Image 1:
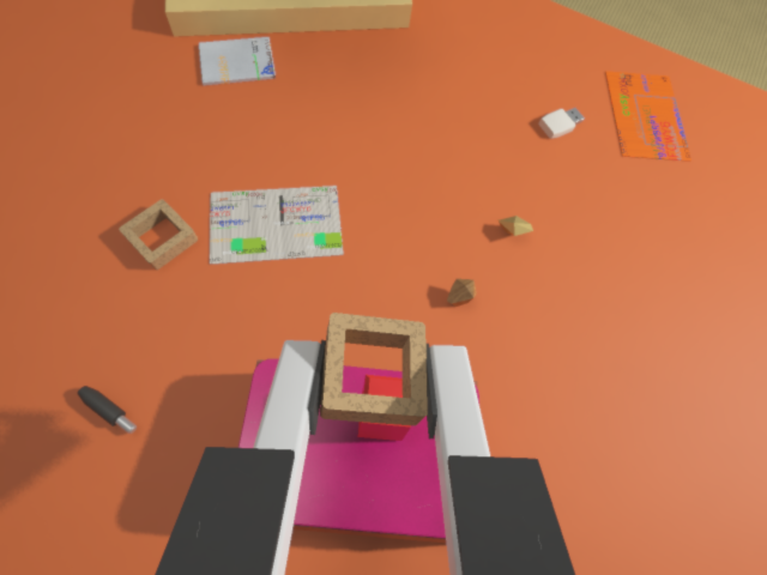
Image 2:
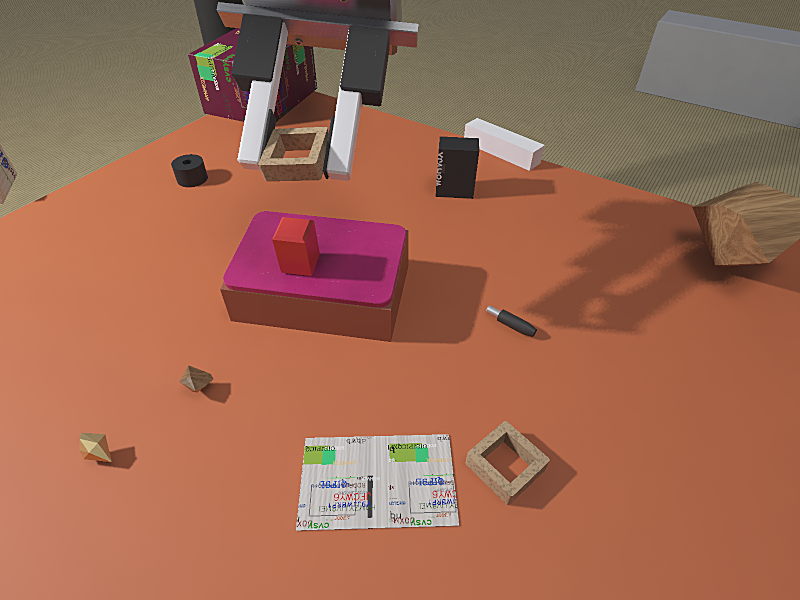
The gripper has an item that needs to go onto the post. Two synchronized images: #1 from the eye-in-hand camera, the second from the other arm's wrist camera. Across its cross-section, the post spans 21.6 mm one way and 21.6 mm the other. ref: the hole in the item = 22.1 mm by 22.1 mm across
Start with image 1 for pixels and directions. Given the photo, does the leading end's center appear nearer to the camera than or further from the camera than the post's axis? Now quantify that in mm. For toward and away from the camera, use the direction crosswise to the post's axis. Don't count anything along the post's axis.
7.6 mm nearer
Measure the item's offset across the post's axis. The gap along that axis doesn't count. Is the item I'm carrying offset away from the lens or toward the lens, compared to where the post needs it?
It's offset toward the lens.
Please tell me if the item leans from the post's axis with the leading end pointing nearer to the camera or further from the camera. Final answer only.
Nearer
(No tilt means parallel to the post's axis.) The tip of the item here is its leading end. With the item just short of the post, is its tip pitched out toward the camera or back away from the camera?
Out toward the camera
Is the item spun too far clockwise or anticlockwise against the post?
anticlockwise
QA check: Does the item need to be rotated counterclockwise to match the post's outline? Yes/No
No
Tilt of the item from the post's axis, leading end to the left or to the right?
Left
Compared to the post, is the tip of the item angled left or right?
Left.
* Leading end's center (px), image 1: x=371, y=375
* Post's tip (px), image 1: x=388, y=399
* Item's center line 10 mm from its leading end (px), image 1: x=376, y=364
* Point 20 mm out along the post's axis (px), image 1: x=393, y=385
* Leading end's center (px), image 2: x=299, y=162
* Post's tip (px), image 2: x=292, y=227
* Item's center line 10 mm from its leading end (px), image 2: x=294, y=147
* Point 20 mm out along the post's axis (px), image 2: x=287, y=203
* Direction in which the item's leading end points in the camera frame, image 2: [0.12, 0.60, 0.79]
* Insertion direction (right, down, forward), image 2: [0.01, 0.63, 0.78]
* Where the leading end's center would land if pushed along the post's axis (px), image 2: x=310, y=223
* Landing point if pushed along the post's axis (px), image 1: x=363, y=409
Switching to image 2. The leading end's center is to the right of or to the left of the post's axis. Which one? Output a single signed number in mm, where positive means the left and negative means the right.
-11.8
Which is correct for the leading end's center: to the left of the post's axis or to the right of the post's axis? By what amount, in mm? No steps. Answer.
11.8 mm right
